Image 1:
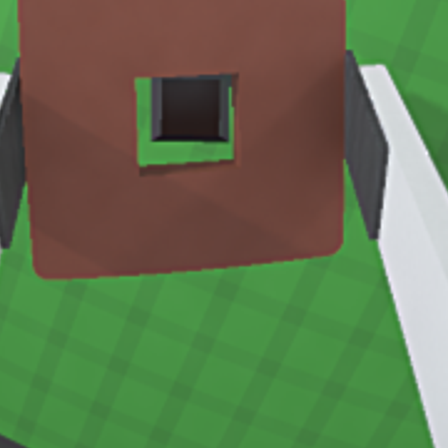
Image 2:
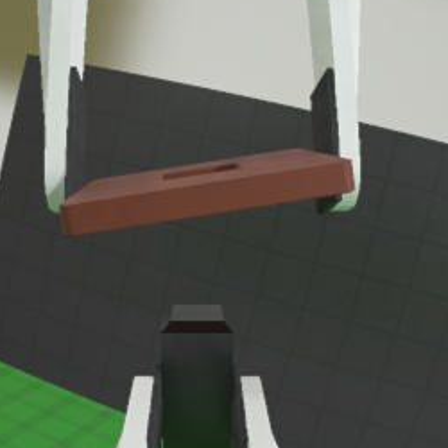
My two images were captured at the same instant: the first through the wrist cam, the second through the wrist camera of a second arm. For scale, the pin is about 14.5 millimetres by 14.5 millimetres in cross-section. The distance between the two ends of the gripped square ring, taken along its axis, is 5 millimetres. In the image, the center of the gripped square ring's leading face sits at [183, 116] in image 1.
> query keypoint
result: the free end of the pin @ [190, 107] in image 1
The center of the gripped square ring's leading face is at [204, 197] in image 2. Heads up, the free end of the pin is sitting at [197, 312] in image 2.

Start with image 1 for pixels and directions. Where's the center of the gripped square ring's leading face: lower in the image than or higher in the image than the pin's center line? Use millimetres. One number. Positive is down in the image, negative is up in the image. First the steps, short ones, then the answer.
Leading end at [183, 116], pin at [190, 107]
Gap along the axis ≈ 24.6 mm
Pushed straight on, it lands at [182, 81]
Its miss has a component of 26.2 px up in the image
Scale that way ≈ 5.38 px/mm
Offset = 26.2 / 5.38 = 4.9 mm
So: -4.9
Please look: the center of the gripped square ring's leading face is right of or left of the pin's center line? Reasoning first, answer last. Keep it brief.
Leading end at [183, 116], pin at [190, 107]
Gap along the axis ≈ 24.6 mm
Pushed straight on, it lands at [182, 81]
Its miss has a component of 7.6 px left
Scale that way ≈ 5.62 px/mm
Offset = 7.6 / 5.62 = 1.4 mm
So: Left
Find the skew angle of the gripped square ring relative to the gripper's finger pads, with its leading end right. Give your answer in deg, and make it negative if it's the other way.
-9
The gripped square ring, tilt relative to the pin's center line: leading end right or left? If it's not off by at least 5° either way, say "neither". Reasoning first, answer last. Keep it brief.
Leading end at [183, 116]
10 mm back along its center line: [194, 134]
If it were straight, that would be at [183, 134]
The difference has a component of 10.9 px right
At about 7.19 px/mm, that's 10.9 / 7.19 = 1.5 mm
Its tail end leans asin(1.5 / 10) = 9° that way, so its leading end points left
So: Left
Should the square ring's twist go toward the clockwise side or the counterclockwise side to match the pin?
clockwise
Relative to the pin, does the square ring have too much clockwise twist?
No.
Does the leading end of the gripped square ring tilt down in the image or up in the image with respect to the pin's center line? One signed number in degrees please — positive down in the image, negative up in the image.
-1
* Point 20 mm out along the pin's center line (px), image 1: [192, 138]
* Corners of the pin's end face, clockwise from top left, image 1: [161, 78], [220, 79], [219, 135], [161, 134]
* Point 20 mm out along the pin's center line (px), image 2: [197, 217]
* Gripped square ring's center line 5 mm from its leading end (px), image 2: [200, 172]
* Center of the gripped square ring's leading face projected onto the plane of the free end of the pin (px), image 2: [204, 319]
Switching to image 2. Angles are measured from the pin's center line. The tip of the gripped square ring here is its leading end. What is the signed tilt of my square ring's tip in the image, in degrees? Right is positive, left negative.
9°
